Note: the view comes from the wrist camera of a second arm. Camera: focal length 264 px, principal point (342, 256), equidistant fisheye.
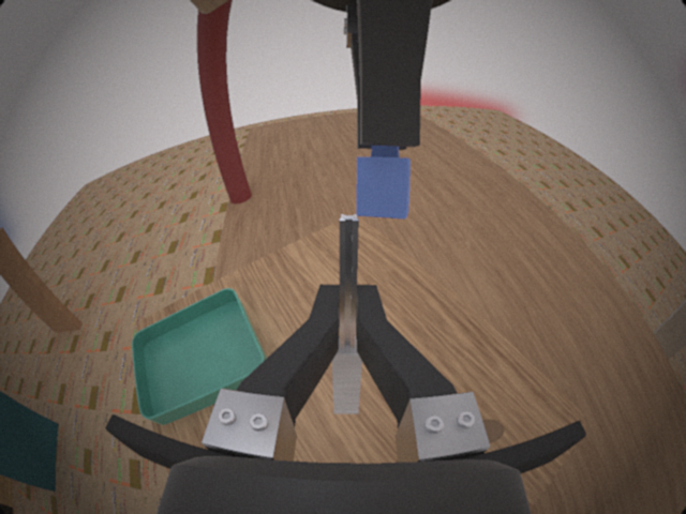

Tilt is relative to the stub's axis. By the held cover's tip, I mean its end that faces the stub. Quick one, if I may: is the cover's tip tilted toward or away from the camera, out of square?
Toward
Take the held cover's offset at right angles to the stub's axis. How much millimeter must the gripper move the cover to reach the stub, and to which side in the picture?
12 mm to the left
